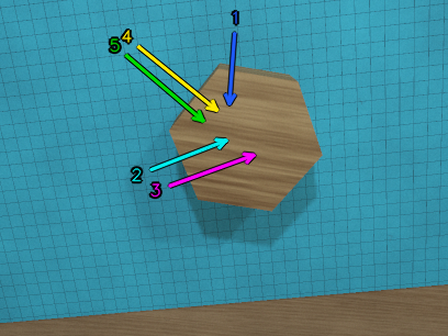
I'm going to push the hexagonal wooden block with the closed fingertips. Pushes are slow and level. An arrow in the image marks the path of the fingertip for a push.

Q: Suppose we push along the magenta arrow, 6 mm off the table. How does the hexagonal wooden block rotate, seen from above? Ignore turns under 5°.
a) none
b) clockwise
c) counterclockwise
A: c
